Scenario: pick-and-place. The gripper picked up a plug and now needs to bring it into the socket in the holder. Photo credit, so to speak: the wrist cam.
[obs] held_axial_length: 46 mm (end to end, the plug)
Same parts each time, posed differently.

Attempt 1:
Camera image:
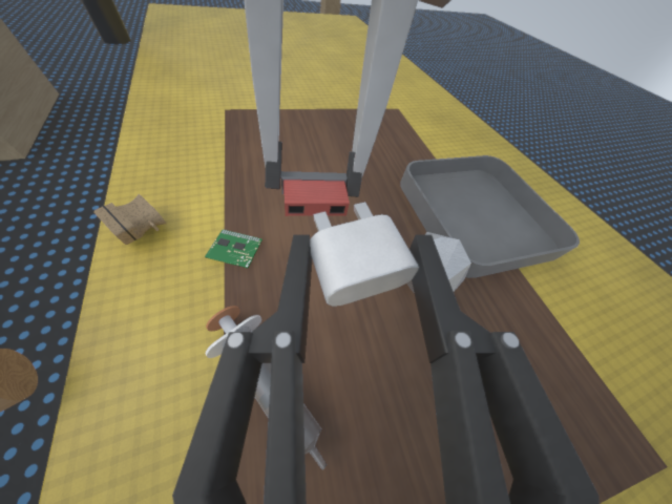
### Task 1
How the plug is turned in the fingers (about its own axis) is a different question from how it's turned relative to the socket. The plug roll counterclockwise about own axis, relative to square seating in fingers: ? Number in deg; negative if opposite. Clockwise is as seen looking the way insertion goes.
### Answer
-1
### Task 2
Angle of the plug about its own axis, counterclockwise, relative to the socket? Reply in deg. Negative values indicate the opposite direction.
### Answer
+8
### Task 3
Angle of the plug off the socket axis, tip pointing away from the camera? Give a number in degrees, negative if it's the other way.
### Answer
-3
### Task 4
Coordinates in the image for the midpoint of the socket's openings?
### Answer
[317, 209]
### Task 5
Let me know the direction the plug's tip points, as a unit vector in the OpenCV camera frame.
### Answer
[-0.31, -0.81, 0.50]

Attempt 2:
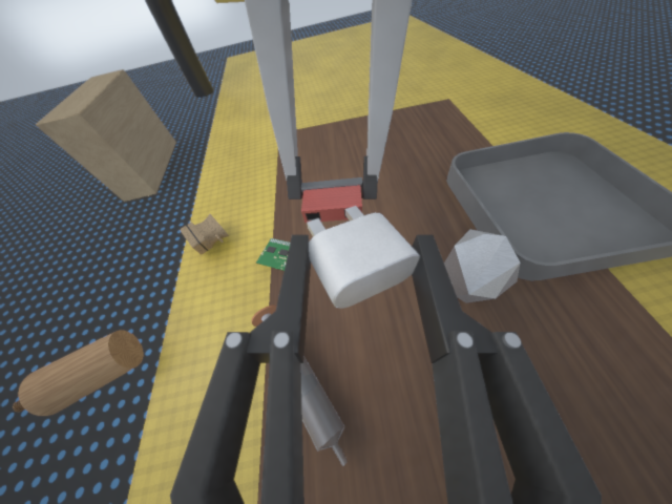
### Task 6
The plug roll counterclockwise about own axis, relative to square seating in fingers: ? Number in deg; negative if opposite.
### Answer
+1
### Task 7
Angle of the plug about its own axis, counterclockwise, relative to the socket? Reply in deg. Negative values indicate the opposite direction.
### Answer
-6
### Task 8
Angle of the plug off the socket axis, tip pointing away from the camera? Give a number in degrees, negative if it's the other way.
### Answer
+3
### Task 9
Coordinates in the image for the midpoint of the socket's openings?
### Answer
[332, 215]
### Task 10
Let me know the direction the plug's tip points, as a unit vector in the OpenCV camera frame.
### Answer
[-0.44, -0.70, 0.56]
